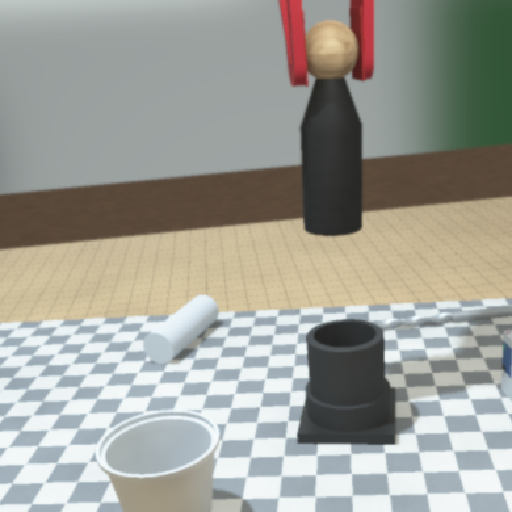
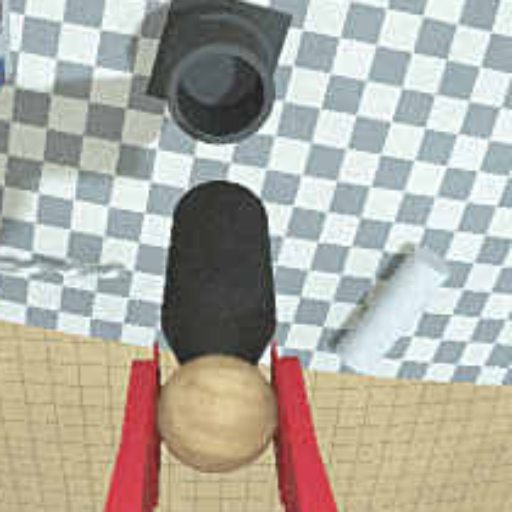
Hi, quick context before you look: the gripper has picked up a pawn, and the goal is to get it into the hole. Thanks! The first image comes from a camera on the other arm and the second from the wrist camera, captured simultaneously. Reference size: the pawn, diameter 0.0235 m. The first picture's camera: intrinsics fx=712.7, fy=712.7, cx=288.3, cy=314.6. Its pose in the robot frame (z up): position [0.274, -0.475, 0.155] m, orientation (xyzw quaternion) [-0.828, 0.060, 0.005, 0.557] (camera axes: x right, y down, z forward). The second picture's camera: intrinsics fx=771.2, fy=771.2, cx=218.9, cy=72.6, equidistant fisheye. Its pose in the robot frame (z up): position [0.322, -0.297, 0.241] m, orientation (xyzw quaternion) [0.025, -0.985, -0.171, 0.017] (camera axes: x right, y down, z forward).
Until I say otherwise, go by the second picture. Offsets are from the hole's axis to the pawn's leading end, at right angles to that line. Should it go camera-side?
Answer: Yes.
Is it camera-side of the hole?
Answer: No.
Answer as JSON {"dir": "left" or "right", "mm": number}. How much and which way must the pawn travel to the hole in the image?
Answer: {"dir": "right", "mm": 2.1}
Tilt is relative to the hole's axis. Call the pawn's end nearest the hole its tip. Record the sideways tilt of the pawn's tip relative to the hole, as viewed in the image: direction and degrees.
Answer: Right, 2°
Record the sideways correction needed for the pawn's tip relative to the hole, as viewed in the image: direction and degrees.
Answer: Left, 2°
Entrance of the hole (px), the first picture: (344, 333)
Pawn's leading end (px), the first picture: (333, 228)
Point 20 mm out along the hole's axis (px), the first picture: (342, 286)
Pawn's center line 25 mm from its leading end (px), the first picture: (331, 165)
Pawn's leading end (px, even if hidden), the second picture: (220, 221)
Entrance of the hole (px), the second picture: (220, 95)
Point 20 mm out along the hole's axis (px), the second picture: (222, 124)
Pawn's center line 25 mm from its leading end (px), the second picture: (219, 279)
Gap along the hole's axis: 38.4 mm
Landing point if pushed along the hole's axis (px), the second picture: (216, 153)
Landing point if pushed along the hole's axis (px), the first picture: (337, 316)
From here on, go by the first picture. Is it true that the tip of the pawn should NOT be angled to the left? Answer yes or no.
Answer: yes
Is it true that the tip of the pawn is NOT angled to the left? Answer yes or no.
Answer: no
